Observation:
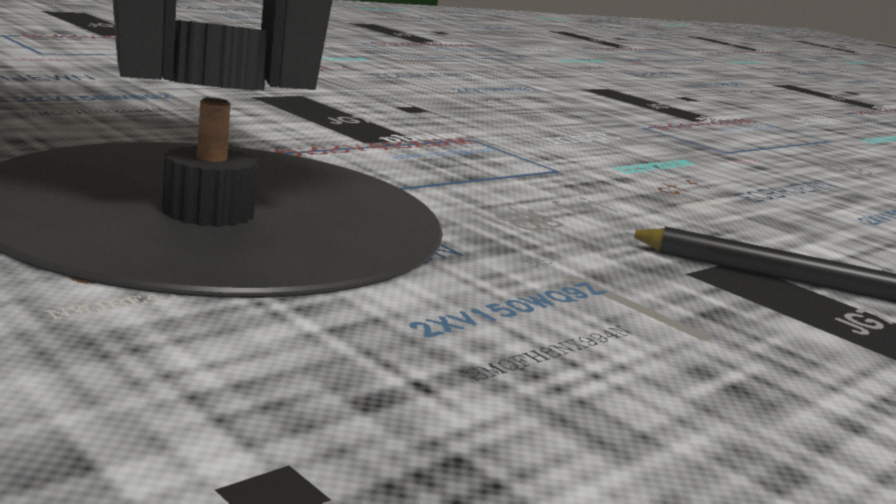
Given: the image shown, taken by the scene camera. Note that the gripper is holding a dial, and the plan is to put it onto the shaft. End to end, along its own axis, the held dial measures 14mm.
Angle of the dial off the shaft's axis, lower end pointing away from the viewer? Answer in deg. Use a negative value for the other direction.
-9
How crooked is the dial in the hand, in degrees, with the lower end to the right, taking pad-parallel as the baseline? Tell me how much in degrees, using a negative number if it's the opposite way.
-2
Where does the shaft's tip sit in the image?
(215, 100)
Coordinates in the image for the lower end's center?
(216, 85)
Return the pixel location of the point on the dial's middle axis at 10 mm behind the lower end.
(219, 42)
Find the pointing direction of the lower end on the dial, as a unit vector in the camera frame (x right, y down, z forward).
[-0.11, 0.98, 0.19]
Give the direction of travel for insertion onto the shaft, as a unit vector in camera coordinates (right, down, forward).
[-0.14, 0.93, 0.33]
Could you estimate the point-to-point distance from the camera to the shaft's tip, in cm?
24.3 cm
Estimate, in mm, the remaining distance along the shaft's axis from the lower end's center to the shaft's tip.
4 mm
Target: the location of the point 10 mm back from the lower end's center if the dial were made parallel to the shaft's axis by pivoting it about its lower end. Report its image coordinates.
(219, 42)
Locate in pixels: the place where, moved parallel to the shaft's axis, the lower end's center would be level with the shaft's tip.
(216, 100)
